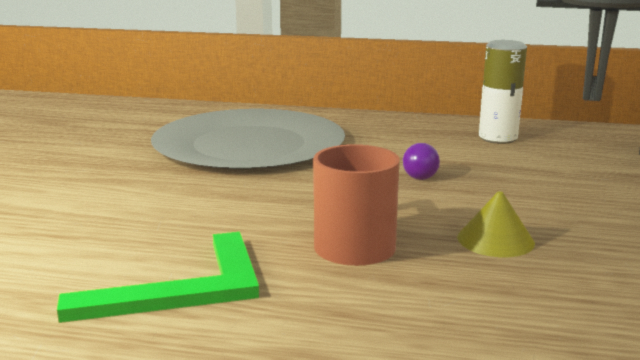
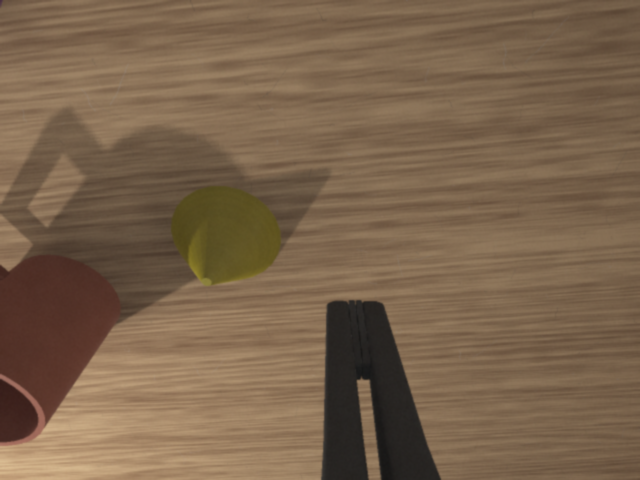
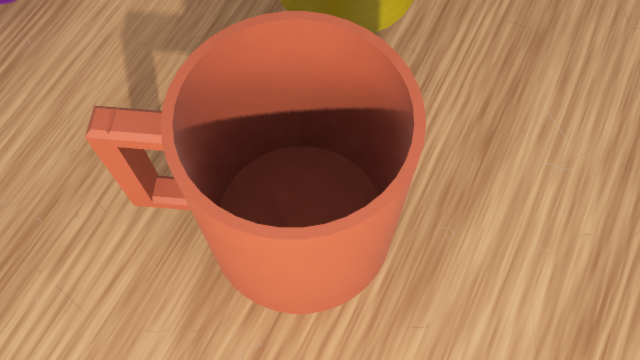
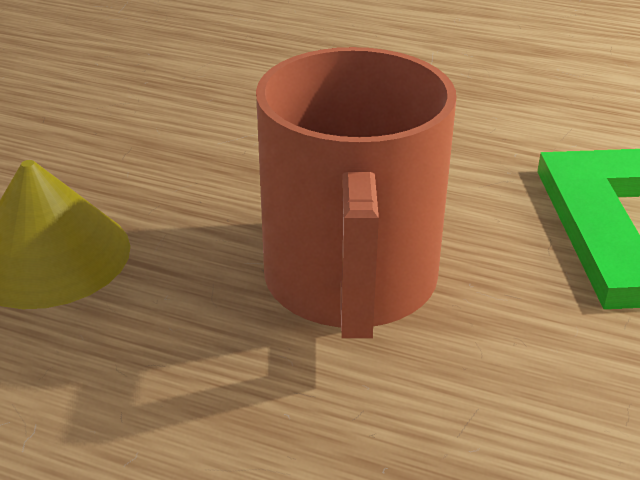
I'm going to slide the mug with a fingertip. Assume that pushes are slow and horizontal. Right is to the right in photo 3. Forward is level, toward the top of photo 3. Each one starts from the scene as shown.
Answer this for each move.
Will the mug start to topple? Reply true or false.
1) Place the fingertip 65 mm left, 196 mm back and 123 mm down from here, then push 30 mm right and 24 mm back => false
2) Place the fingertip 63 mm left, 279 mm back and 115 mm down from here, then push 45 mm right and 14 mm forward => false
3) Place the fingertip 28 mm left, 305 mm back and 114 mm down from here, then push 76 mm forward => false
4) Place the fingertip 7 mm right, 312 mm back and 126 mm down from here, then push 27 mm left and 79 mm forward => false
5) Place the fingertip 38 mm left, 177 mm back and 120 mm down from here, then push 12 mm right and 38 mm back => false
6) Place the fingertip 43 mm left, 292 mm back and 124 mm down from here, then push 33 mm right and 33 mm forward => false
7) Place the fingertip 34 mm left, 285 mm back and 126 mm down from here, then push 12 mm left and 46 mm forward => false
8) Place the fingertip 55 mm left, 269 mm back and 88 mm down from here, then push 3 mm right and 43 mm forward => false
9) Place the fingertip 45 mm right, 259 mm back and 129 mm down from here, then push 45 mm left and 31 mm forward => false
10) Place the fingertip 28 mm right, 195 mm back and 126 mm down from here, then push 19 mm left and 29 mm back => false
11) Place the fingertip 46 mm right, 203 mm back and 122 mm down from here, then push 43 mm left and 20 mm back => false
